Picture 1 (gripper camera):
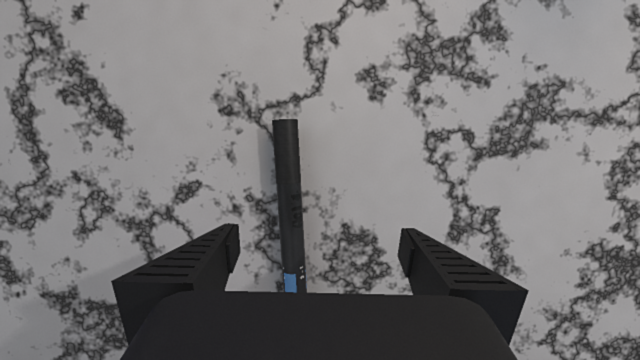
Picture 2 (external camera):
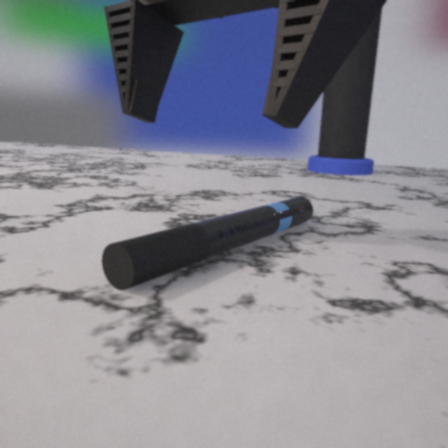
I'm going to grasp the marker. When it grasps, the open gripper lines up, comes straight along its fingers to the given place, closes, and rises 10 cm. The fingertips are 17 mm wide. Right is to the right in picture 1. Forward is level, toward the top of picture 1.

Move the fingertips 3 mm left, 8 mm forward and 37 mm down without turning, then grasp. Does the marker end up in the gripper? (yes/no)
no
